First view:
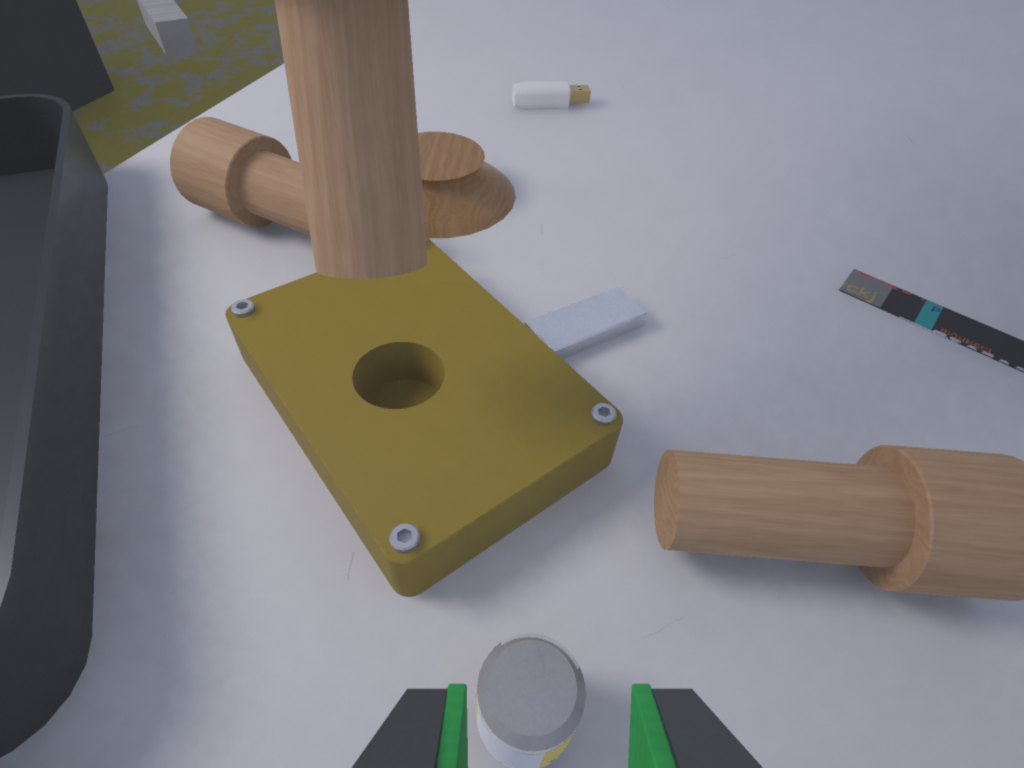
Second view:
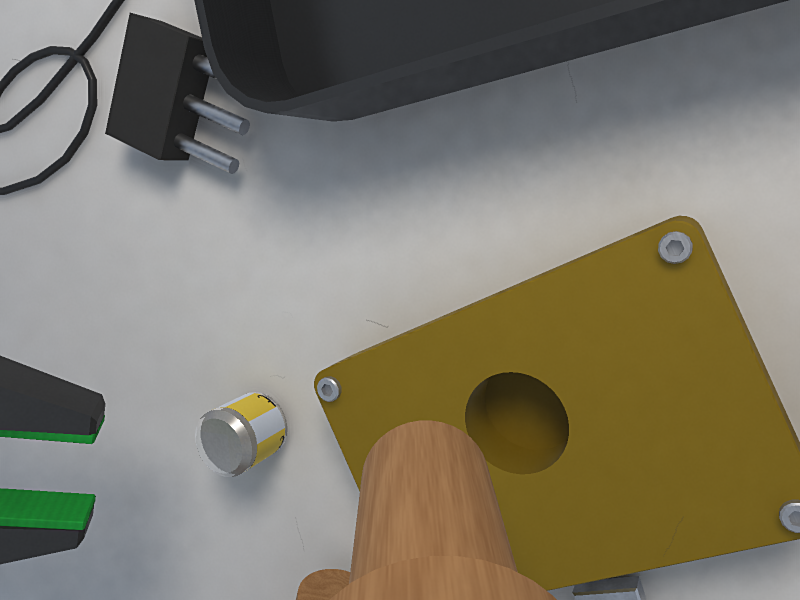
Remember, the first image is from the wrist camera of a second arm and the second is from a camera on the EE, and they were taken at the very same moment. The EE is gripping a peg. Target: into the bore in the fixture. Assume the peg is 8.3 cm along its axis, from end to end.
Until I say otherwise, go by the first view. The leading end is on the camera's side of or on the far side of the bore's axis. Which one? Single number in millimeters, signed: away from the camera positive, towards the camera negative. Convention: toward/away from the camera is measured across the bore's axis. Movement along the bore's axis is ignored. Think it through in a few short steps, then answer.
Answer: The first view: leading end at (372, 265), bore at (398, 373)
The second view: leading end at (425, 480), bore at (515, 423)
Let g be the gap along the axis, d the offset away from the first view's camera, and s the offset to the right in the first view
s ≈ -2.6 mm
In the first view it looks 24.9 mm out along the axis: 0.68 g + 0.73 d + 0.01 s = 24.9
In the second view it looks 19.4 mm out along the axis: 0.42 g - 0.53 d + 0.74 s = 19.4
Solving: g = 43.1 mm, d = -6.0 mm
So: -6.0
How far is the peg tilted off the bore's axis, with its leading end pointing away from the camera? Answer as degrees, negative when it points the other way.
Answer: -24
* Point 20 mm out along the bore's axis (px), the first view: (391, 321)
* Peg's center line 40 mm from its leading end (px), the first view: (349, 62)
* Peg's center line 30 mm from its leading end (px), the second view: (432, 571)
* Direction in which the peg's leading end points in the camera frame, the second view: [0.00, -0.20, 0.98]
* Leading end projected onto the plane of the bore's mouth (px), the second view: (490, 410)
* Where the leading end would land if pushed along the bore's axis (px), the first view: (391, 391)
